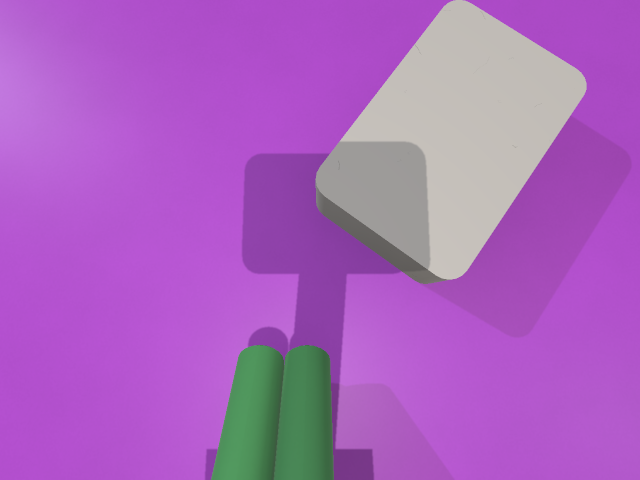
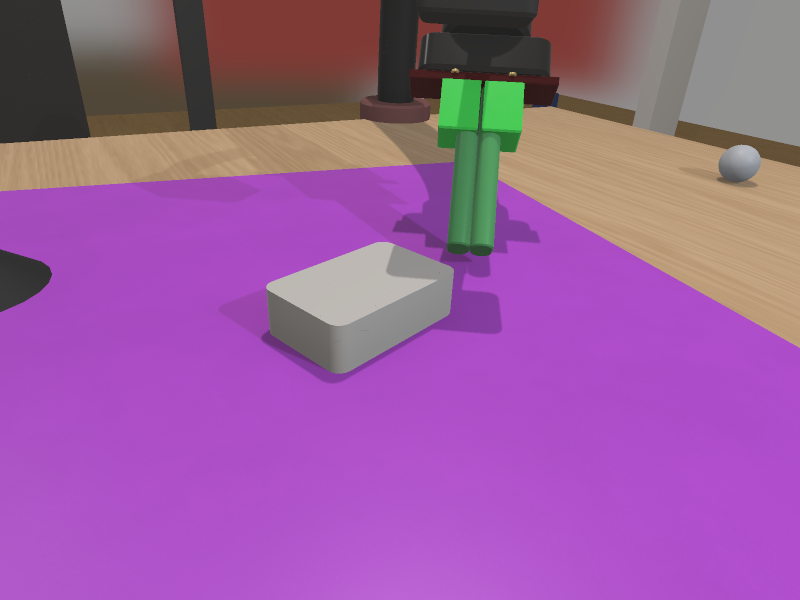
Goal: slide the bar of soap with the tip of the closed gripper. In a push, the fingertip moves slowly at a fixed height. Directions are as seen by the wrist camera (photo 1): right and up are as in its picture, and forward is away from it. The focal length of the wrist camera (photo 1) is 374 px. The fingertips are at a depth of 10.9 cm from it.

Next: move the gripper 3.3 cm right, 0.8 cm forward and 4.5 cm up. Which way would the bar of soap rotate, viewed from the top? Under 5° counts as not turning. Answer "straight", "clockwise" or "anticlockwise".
straight

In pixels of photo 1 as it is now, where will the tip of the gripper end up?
(393, 213)

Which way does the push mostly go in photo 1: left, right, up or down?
up

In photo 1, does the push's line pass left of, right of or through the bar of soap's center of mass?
Through it
